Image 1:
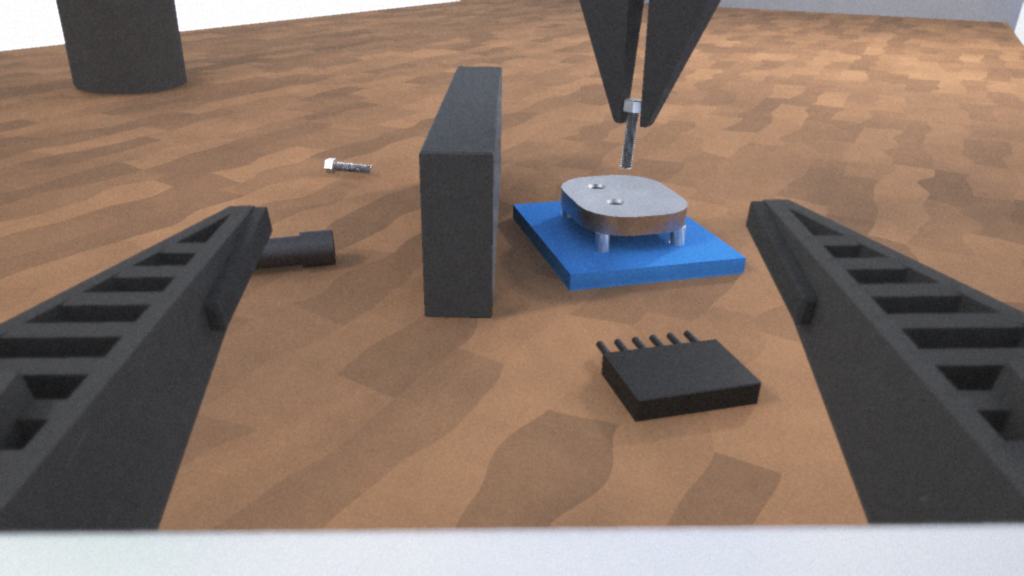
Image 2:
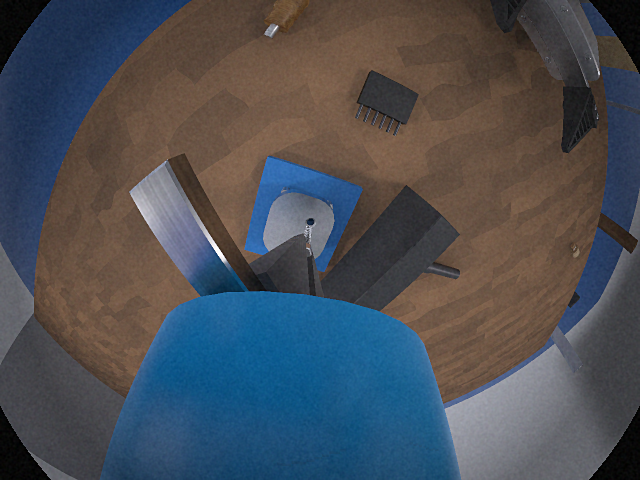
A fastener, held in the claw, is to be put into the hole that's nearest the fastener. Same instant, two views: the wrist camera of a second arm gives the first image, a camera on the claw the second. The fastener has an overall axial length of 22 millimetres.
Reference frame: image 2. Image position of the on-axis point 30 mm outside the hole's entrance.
[310, 250]
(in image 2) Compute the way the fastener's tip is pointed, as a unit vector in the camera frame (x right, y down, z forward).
[0.05, -0.53, 0.85]
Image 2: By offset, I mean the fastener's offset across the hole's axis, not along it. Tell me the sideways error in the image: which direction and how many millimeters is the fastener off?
Left, 1.0 mm
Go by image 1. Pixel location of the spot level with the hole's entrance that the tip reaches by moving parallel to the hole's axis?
[622, 203]
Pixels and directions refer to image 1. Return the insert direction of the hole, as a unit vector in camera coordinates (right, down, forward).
[-0.01, 0.90, 0.43]
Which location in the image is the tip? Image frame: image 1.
[625, 167]
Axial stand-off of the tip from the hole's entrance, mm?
12.5 mm
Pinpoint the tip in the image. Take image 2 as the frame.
[308, 228]
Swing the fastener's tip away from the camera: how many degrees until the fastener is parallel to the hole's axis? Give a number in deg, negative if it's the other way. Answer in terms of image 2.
1.6
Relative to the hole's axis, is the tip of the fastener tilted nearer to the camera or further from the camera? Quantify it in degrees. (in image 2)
Nearer, 1.6°
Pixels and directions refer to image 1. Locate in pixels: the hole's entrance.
[615, 202]
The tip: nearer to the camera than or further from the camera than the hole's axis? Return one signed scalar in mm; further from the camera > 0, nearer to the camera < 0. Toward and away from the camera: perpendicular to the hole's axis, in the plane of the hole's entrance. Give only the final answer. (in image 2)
-2.4
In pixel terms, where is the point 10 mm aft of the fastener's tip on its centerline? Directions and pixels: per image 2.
[306, 238]
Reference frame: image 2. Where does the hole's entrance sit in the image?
[310, 222]
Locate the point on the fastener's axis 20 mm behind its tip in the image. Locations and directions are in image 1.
[634, 106]
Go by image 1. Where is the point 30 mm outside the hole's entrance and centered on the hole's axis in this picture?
[623, 114]
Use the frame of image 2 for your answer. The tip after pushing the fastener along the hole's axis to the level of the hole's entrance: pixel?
[308, 218]
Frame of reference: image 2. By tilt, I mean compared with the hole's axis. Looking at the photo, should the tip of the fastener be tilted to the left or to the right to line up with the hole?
To the left.
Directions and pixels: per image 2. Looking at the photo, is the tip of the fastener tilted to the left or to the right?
To the right.
